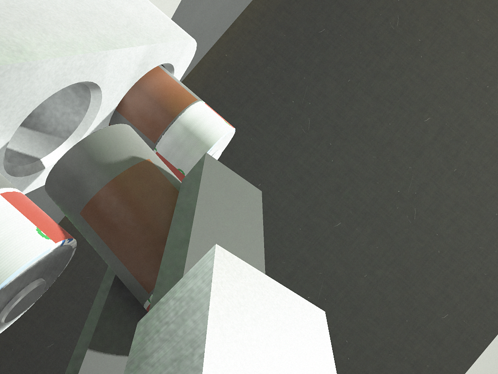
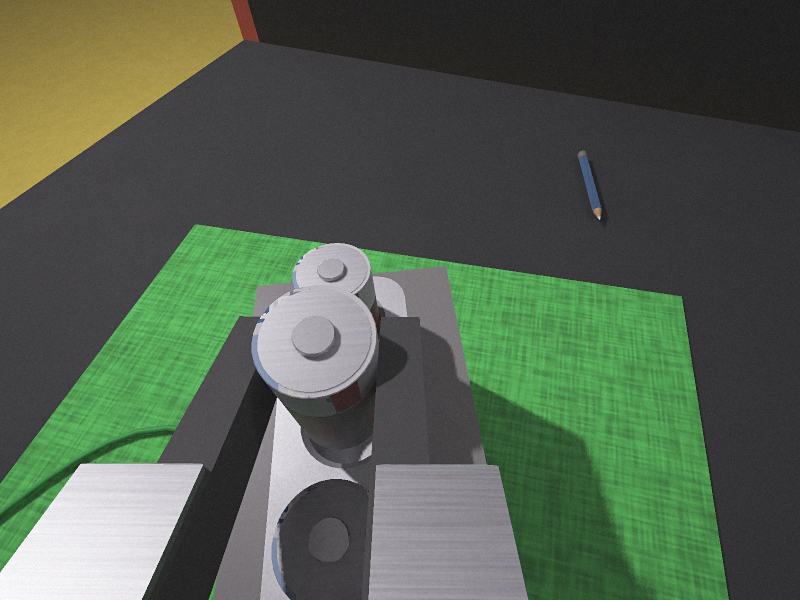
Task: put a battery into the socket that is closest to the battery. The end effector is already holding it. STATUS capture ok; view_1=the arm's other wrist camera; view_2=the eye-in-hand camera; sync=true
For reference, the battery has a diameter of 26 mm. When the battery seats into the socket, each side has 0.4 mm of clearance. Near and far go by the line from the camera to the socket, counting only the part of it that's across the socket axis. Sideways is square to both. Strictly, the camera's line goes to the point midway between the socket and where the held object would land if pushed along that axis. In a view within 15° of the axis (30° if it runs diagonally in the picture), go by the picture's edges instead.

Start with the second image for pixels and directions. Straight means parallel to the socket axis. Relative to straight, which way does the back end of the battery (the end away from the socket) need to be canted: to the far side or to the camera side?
Far side
